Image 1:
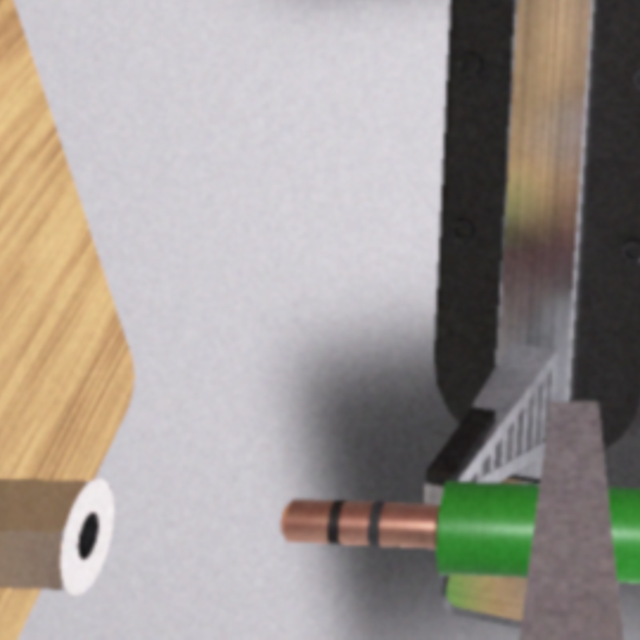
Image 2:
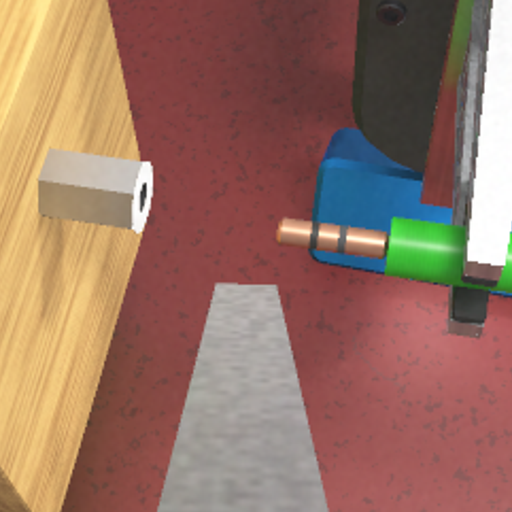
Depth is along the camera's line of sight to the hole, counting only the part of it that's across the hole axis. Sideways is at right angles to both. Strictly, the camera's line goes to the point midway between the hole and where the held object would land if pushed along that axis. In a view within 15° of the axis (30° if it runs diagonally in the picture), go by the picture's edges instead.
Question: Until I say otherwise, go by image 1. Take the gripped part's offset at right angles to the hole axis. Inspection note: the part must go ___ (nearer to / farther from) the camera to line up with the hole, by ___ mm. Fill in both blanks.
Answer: Farther from, 1.5 mm
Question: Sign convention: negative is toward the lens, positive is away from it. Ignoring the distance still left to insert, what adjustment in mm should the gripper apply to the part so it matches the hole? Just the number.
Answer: 1.5
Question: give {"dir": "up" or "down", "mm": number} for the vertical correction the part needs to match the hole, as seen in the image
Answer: {"dir": "down", "mm": 1.7}
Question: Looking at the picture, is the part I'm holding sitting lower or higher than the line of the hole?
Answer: higher
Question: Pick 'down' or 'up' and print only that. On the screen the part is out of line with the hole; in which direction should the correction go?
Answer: down
